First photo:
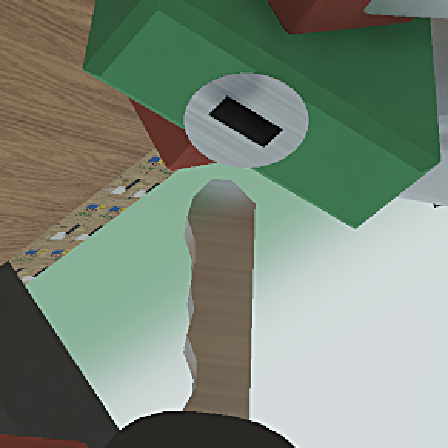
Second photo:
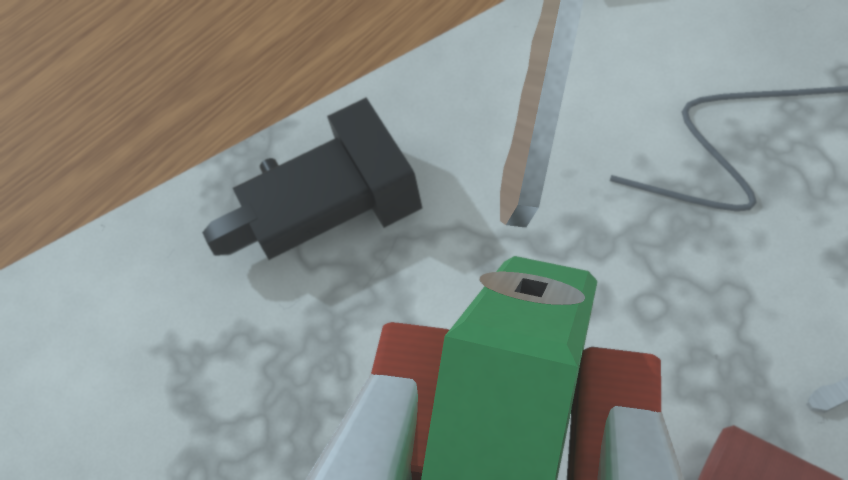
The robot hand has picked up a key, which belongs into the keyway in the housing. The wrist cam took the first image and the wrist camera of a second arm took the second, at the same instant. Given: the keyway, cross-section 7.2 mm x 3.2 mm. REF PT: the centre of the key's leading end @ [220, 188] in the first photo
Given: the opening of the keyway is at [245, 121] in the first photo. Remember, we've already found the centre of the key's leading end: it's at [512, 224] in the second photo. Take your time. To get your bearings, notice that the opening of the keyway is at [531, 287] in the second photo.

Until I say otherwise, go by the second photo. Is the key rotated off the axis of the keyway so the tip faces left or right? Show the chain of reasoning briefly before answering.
Tip at [512, 224]
20 mm back along its center line: [548, 53]
If it were straight, that would be at [543, 52]
The difference has a component of 5.4 px right
At about 8.91 px/mm, that's 5.4 / 8.91 = 0.6 mm
Its tail end leans asin(0.6 / 20) = 2° that way, so its tip points left
=> Left

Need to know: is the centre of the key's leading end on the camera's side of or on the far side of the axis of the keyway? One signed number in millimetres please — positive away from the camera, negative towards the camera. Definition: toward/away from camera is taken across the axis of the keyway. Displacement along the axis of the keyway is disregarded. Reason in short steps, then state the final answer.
The second photo: tip at [512, 224], keyway at [531, 287]
The first photo: tip at [220, 188], keyway at [245, 121]
Let g be the gap along the axis, d the offset away from the second photo's camera, and s the offset to the right in the second photo
s ≈ -3.5 mm
In the second photo it looks 6.9 mm out along the axis: 0.97 g + 0.25 d = 6.9
In the first photo it looks -2.1 mm across the axis (right is positive): -0.87 d + 0.49 s = -2.1
Solving: g = 7.0 mm, d = 0.4 mm
=> +0.4

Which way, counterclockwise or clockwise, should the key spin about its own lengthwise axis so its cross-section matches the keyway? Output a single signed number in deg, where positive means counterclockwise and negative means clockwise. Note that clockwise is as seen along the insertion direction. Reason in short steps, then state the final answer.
Across its tip, its midline runs from [502, 223] to [523, 225]
Matched to the keyway, that would run from [502, 221] to [523, 226]
So it's rolled about 29° counterclockwise
=> -29

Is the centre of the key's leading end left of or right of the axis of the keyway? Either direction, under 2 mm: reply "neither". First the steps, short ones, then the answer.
Tip at [512, 224], keyway at [531, 287]
Gap along the axis ≈ 7.1 mm
Pushed straight in, it lands at [502, 281]
Its miss has a component of 29.5 px left
Scale that way ≈ 8.42 px/mm
Offset = 29.5 / 8.42 = 3.5 mm
=> Left

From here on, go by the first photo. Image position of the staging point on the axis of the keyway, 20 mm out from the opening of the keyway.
[236, 264]

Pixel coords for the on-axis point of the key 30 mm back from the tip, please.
[208, 425]

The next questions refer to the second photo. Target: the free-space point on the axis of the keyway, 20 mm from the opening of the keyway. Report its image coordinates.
[562, 120]

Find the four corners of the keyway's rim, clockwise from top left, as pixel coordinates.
[522, 278], [548, 283], [541, 297], [514, 292]

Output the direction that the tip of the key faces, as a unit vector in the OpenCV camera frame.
[-0.18, 0.96, 0.23]

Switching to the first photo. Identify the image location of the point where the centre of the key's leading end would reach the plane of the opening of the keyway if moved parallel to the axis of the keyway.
[224, 142]

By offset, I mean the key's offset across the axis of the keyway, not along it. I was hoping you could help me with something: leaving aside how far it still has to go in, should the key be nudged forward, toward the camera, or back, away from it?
forward

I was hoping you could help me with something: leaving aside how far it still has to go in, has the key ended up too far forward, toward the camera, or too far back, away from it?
back
